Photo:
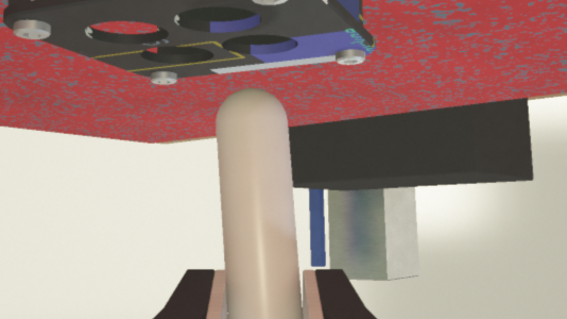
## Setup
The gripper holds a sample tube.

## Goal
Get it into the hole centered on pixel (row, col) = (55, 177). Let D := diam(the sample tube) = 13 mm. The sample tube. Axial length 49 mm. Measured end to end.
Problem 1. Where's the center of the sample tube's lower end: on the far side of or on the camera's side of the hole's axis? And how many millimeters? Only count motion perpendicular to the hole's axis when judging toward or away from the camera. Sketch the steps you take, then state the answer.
Leading end at x=249, y=89, hole at x=177, y=55
Gap along the axis ≈ 8.7 mm
Pushed straight in, it lands at x=248, y=42
Its miss has a component of 12.4 px towards the camera
Scale that way ≈ 1.32 px/mm
Offset = 12.4 / 1.32 = 9.4 mm
Final answer: Camera's side, 9.4 mm
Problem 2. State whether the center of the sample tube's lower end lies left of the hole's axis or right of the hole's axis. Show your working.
Leading end at x=249, y=89, hole at x=177, y=55
Gap along the axis ≈ 8.7 mm
Pushed straight in, it lands at x=248, y=42
Its miss has a component of 71.2 px right
Scale that way ≈ 5.26 px/mm
Offset = 71.2 / 5.26 = 13.5 mm
Final answer: Right
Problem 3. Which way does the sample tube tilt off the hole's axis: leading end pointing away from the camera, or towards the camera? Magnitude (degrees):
Away, 2°
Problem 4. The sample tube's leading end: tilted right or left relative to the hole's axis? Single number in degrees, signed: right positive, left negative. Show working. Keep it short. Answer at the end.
Leading end at x=249, y=89
30 mm back along its center line: x=261, y=255
If it were straight, that would be at x=251, y=256
The difference has a component of 8.8 px right
At about 5.66 px/mm, that's 8.8 / 5.66 = 1.6 mm
Its rear end leans asin(1.6 / 30) = 3° that way, so its leading end points left
Final answer: -3
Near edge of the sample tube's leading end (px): x=249, y=87
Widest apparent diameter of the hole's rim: 73 px
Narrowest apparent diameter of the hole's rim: 18 px
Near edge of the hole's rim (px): x=175, y=46
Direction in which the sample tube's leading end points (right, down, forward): [-0.07, -0.98, 0.17]
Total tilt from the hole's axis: 4°
